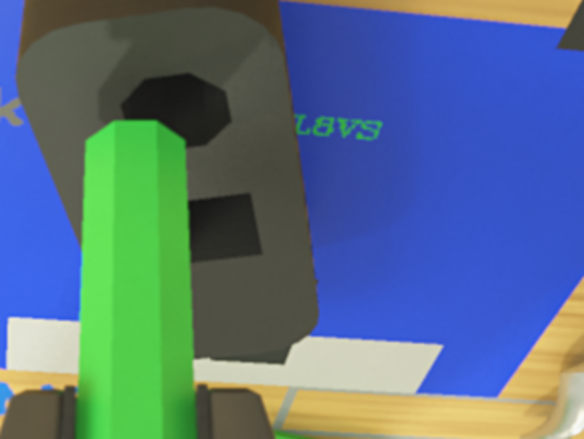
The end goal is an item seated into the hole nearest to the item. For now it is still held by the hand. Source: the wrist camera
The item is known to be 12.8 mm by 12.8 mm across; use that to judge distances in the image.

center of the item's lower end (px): (135, 154)
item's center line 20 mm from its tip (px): (135, 278)
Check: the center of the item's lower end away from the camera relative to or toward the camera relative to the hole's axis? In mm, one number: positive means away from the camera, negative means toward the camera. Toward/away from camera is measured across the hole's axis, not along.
1.3
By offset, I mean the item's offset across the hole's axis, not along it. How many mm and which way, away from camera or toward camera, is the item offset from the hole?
1.3 mm away from the camera.
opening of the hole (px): (176, 113)
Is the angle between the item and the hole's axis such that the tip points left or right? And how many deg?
0.7° left
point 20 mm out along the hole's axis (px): (178, 229)
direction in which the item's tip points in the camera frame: [-0.02, -0.77, 0.63]
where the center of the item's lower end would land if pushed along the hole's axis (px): (136, 120)
